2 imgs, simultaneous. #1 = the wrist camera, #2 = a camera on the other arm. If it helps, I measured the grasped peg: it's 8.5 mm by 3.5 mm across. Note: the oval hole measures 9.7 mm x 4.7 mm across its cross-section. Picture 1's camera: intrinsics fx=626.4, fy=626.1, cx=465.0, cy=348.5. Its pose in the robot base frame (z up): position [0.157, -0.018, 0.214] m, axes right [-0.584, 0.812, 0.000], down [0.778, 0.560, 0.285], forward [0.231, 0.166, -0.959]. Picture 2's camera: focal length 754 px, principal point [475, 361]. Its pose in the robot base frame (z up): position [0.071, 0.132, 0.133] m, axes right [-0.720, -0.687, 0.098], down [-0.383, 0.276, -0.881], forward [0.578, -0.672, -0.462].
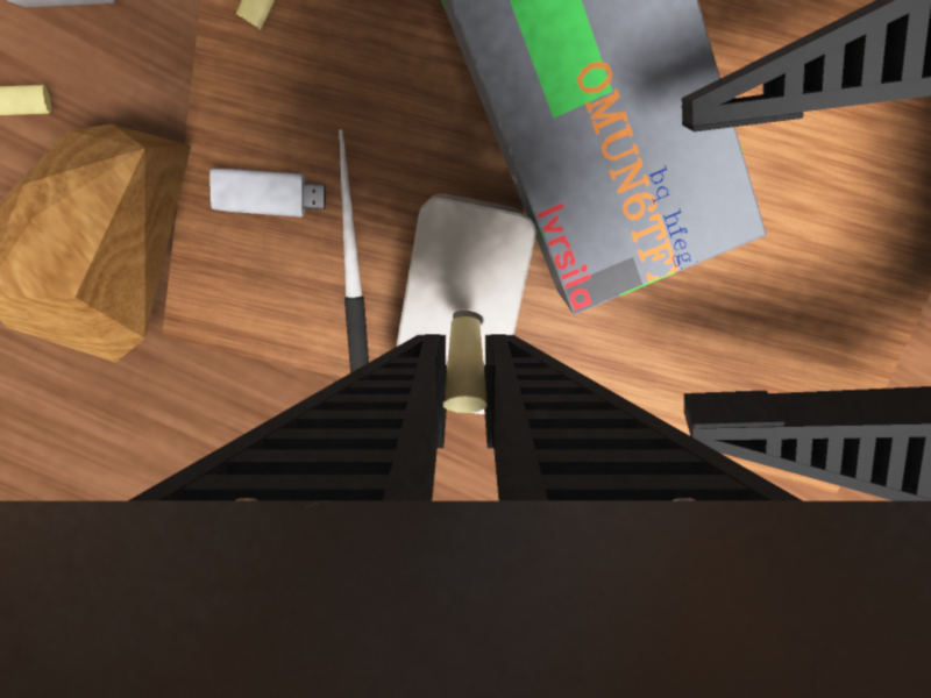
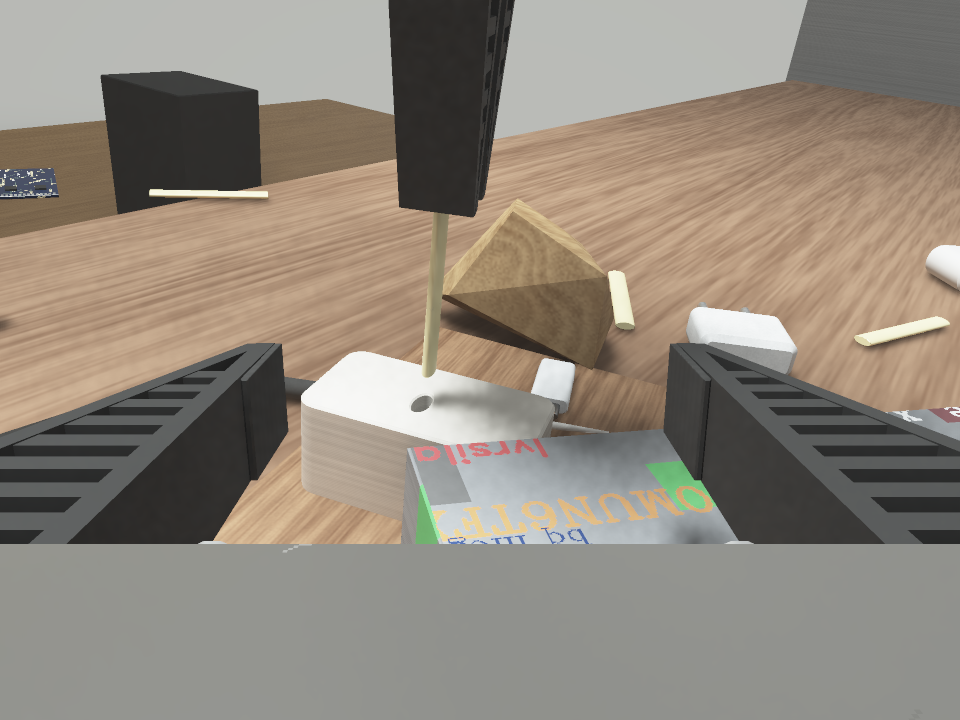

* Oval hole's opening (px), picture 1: [468, 318]
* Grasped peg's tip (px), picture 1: [465, 322]
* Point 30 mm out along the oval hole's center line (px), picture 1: [468, 345]
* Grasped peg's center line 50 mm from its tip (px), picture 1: [465, 379]
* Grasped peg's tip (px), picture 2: [428, 370]
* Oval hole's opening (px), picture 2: [421, 402]
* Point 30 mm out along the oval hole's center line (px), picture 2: [429, 299]
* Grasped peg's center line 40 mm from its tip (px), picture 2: [440, 223]
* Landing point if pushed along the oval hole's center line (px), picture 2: [426, 401]
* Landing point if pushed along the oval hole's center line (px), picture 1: [465, 314]

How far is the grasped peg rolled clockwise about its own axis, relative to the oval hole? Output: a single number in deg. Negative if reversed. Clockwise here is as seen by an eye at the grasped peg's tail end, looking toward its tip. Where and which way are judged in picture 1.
-11

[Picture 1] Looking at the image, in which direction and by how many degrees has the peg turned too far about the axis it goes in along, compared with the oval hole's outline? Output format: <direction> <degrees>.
counterclockwise 11

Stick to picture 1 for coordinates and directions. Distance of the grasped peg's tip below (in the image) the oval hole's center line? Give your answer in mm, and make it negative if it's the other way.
-1.1

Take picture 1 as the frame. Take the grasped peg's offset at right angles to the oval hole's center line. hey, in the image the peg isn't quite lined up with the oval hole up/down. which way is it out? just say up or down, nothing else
up

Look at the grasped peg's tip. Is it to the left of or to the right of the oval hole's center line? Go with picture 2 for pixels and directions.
Right

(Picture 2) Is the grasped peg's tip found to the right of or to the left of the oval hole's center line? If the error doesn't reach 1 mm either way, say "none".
Right

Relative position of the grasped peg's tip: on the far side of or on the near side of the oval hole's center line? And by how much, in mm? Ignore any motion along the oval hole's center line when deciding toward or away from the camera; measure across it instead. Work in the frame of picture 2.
Far side, 0.6 mm

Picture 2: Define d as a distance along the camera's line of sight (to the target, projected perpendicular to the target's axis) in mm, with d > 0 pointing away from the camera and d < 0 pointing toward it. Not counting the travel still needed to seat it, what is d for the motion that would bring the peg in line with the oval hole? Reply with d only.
-0.6
